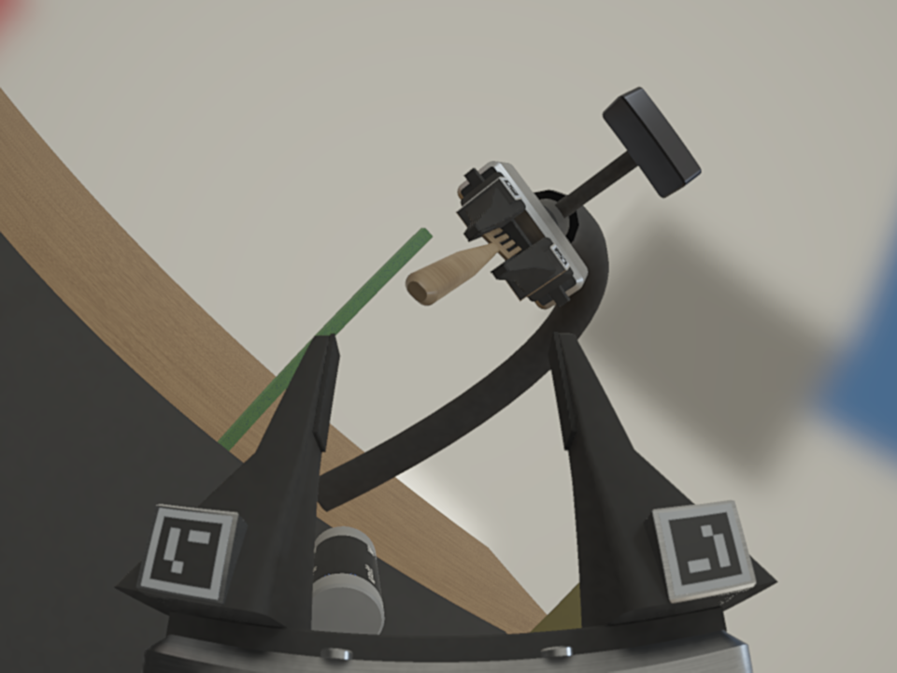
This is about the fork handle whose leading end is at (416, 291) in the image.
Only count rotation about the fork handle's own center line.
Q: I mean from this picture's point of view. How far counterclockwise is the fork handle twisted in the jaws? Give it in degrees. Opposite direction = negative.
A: 10
